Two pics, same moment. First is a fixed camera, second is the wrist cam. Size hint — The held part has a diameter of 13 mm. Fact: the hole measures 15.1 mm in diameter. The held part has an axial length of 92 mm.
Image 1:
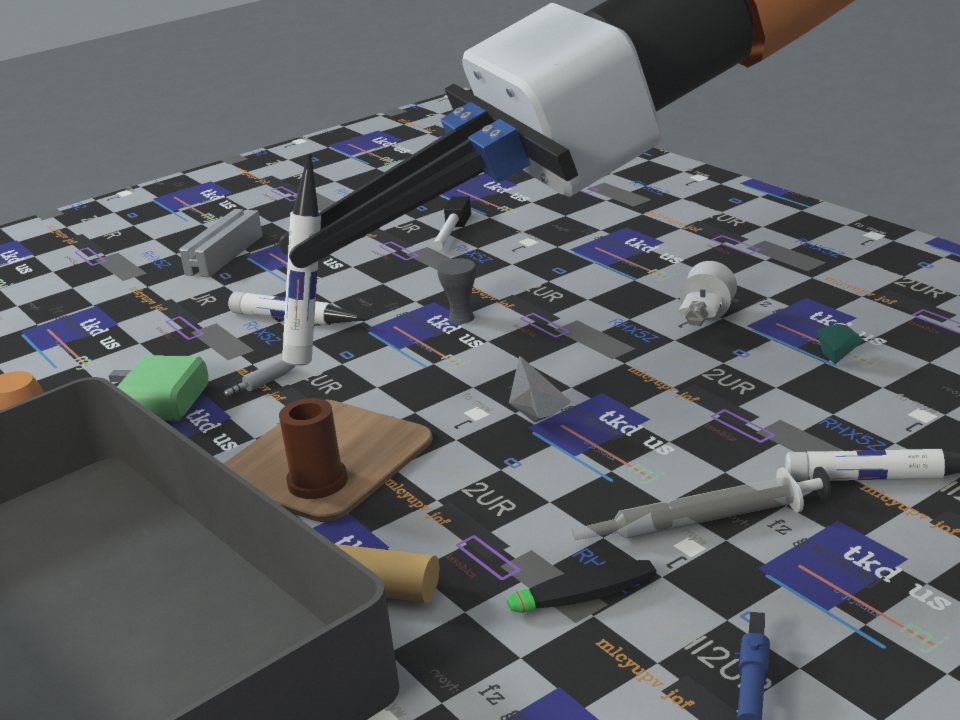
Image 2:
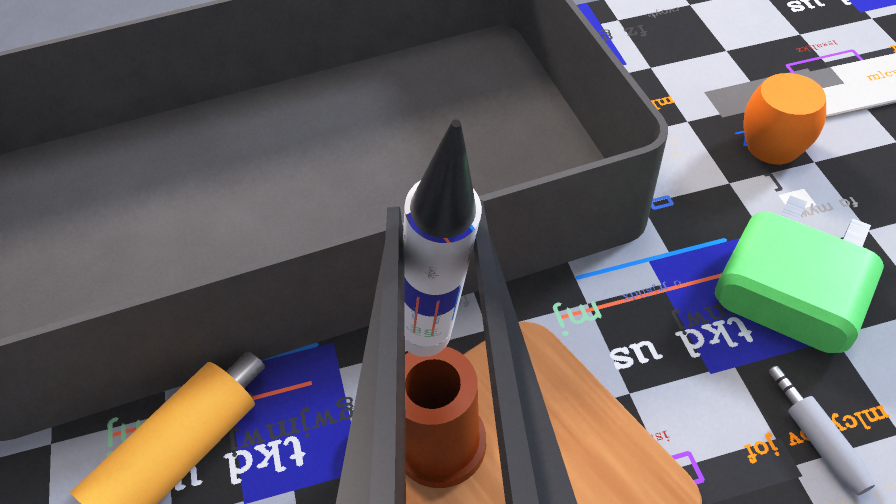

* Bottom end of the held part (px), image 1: [296, 361]
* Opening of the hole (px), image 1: [305, 411]
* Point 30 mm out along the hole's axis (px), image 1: [295, 353]
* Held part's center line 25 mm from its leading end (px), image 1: [300, 307]
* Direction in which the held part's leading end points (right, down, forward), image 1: [-0.10, 0.95, 0.29]
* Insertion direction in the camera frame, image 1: [0.09, 0.88, 0.47]
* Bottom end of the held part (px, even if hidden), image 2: [424, 332]
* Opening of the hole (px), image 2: [432, 383]
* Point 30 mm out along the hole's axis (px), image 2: [425, 322]
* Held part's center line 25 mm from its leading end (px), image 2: [429, 295]
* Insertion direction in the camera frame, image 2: [0.05, 0.61, 0.79]
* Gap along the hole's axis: 25.8 mm
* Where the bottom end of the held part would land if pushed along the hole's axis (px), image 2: [430, 383]
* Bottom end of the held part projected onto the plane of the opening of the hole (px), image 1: [305, 412]

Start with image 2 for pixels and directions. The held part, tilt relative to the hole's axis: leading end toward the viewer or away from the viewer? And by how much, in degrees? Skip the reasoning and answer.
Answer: Away, 15°

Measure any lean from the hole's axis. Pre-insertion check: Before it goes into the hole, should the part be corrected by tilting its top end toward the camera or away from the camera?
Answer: Its top end should be tilted 15° away from the camera.

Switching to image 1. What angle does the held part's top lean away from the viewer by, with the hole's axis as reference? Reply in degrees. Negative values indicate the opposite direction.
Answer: +9

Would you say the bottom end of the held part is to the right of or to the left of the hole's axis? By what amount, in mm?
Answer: Right, 0.1 mm
